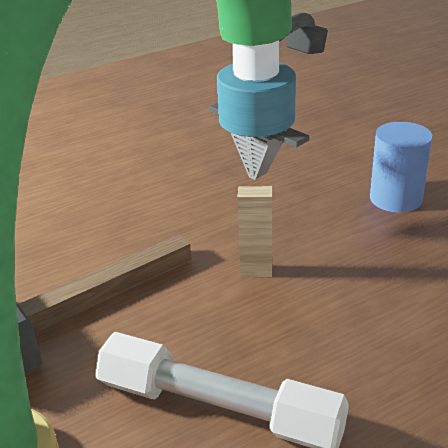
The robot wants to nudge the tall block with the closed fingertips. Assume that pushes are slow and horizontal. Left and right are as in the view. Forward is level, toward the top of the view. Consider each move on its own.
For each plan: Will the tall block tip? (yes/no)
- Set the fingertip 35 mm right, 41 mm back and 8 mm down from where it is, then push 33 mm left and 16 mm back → yes
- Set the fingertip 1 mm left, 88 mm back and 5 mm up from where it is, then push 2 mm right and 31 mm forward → yes
